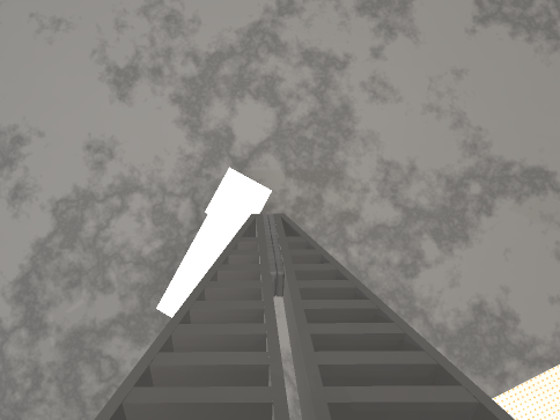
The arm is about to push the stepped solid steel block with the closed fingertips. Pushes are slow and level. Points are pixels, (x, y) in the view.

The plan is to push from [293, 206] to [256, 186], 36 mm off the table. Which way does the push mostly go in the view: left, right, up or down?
left

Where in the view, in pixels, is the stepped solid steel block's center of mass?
[226, 221]

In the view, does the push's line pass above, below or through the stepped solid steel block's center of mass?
Above it

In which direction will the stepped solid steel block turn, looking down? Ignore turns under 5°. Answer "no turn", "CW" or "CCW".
CCW
